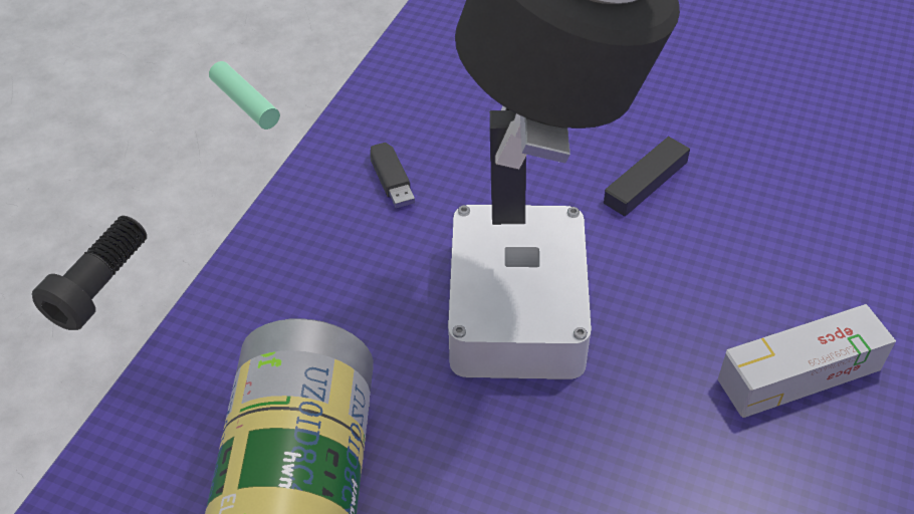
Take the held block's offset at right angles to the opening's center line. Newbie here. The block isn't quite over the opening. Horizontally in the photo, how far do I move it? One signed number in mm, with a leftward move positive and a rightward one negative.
-7.7 mm
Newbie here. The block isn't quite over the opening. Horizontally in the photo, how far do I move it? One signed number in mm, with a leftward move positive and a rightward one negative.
-7.7 mm
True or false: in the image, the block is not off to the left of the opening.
False
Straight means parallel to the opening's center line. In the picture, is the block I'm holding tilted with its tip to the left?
No
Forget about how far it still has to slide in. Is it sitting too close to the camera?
Yes
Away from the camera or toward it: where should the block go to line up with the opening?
Away from it
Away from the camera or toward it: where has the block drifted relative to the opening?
Toward it
